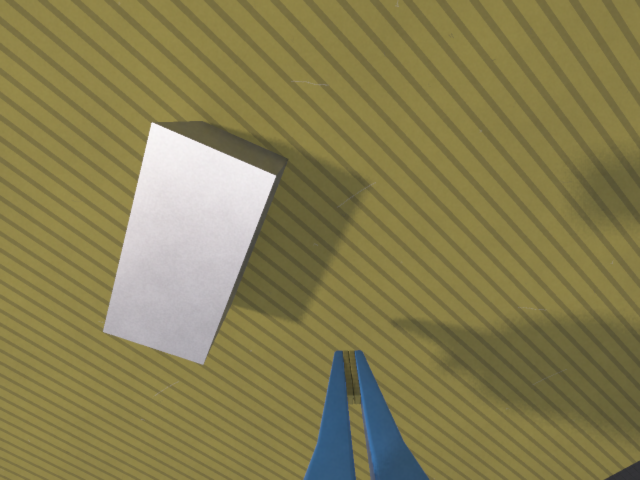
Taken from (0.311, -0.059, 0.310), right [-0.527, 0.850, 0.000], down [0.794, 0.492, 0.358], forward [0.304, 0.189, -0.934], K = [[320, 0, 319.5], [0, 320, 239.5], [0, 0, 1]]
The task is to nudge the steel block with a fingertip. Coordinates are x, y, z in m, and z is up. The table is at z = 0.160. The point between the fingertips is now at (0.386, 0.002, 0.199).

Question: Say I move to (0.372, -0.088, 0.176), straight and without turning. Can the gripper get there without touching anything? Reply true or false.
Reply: false

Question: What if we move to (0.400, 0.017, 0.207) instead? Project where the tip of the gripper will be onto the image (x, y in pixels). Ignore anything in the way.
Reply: (360, 404)

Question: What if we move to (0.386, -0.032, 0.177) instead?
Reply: (286, 292)

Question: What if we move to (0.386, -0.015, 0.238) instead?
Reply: (314, 417)

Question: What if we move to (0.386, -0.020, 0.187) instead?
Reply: (306, 315)
